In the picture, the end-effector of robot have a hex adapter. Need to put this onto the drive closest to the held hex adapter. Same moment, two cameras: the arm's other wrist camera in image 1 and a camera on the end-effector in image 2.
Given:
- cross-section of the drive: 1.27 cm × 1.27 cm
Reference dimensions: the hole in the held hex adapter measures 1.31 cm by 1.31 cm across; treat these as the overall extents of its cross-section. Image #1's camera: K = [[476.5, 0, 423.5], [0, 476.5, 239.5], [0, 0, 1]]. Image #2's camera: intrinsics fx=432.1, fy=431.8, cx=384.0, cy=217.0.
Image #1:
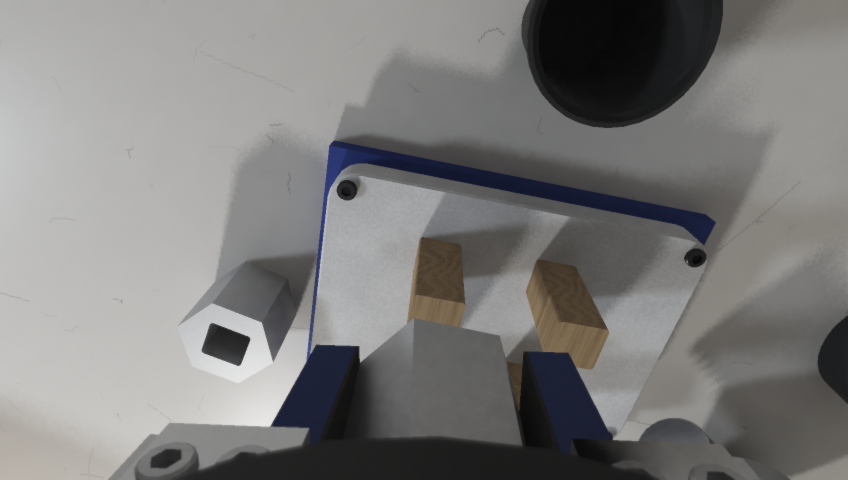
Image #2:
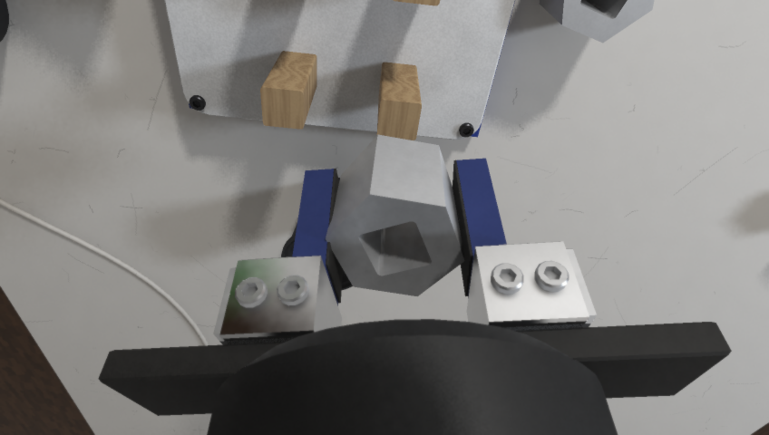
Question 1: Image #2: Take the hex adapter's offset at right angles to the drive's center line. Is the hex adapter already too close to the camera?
No

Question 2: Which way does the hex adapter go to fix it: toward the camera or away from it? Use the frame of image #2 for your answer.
Toward the camera, 5.2 mm.

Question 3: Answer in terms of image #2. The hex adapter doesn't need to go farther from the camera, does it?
No, it doesn't.

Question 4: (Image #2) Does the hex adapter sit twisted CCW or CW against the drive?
It sits twisted 27° CCW.

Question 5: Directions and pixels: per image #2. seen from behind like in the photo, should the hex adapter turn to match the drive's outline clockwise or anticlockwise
clockwise

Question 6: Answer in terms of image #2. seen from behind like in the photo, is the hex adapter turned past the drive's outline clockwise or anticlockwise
anticlockwise

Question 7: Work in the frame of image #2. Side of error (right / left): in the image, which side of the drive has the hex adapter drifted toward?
Left

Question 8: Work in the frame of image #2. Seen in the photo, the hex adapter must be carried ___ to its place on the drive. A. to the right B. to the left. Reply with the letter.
A

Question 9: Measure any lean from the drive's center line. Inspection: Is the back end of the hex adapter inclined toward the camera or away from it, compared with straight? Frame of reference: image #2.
The back end is inclined 3° toward the camera.

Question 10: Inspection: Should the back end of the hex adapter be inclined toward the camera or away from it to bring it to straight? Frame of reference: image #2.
The back end should be inclined 3° away from the camera.

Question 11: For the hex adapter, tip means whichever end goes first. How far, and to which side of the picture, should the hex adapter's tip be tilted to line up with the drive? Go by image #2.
2° to the left

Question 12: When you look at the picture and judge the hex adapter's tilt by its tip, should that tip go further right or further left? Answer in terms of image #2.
The tip should go further left.
